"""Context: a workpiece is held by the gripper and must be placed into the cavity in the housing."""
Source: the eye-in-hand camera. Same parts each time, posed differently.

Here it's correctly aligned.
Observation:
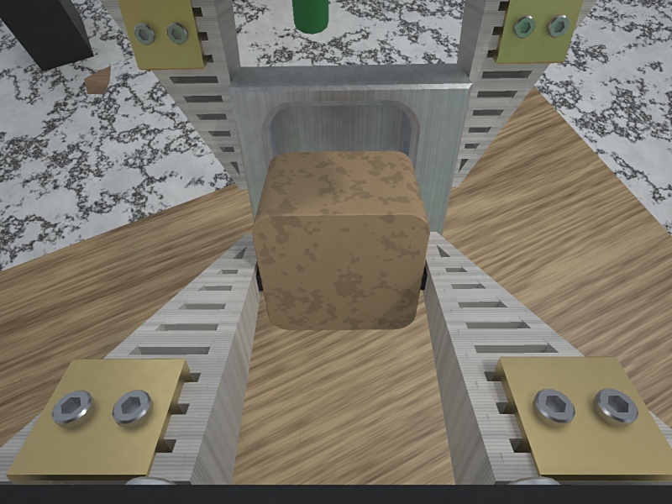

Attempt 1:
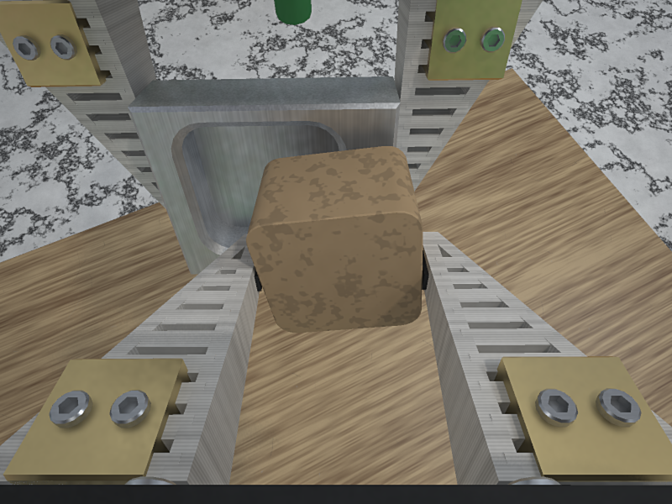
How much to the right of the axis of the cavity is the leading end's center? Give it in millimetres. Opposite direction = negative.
19.6

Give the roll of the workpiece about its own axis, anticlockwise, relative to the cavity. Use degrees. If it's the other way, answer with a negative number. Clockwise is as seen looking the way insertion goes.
6

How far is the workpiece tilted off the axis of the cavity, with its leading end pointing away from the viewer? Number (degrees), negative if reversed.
0

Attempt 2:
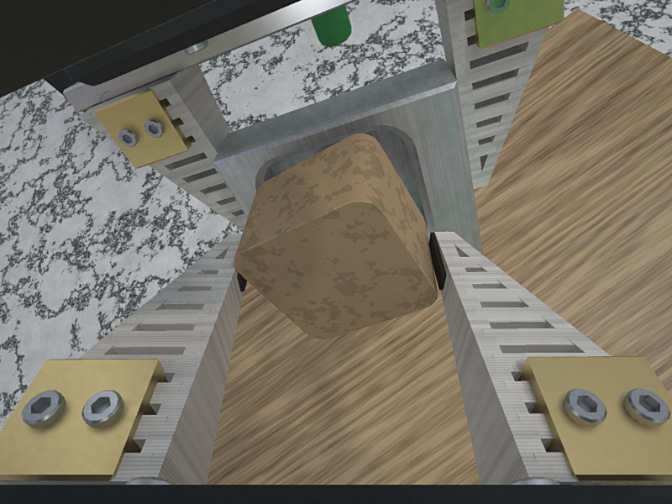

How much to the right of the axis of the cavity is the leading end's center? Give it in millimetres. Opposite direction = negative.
-1.7

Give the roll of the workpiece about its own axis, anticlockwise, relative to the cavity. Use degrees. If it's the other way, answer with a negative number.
12

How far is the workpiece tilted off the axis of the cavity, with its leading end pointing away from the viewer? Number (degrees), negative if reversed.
-2

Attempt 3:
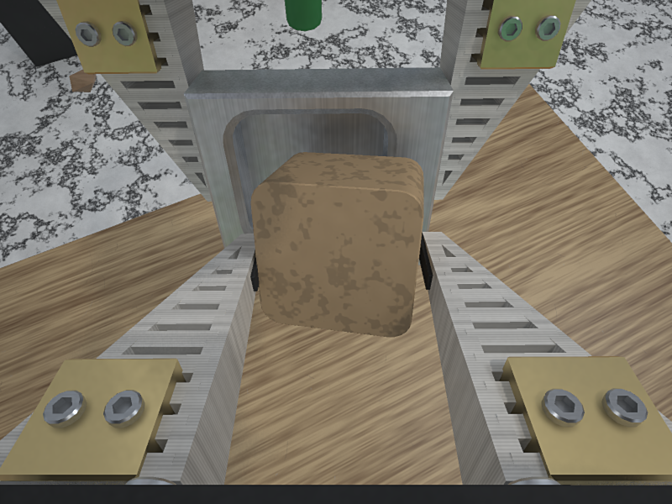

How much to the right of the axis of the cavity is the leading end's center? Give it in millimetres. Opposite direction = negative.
10.7

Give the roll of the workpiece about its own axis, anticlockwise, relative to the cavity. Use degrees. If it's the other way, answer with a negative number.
0

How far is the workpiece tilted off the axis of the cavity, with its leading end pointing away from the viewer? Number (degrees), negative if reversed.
14

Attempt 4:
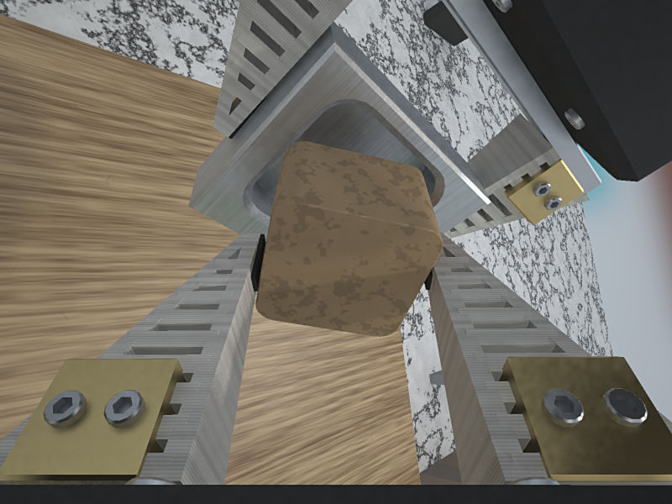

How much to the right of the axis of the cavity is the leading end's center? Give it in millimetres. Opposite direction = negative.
-1.4

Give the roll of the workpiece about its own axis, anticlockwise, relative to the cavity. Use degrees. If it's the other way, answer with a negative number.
31

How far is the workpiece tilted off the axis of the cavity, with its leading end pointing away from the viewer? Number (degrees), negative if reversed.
6
